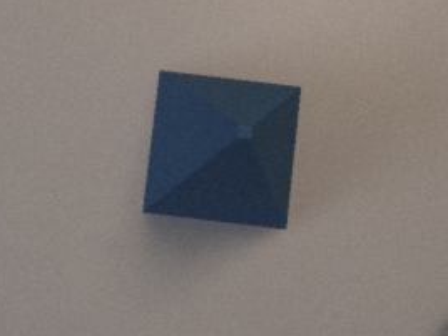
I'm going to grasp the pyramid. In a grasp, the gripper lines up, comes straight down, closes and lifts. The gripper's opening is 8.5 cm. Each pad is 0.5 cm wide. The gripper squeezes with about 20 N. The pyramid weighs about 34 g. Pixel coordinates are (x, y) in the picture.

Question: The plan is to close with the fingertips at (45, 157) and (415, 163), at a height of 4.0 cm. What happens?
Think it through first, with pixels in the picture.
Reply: Way in: clear.
The fingers overlap it by 2.0 cm from their tips.
Width at the pads: 1.6 cm
Once gripped, the pads press on it about 20° from head-on.
Weight: about 34 g
Center of mass: (227, 145), 0.5 cm horizontally from the middle of where it's gripped
The pads can hold that.
Answer: It's held firmly, and lifts cleanly.
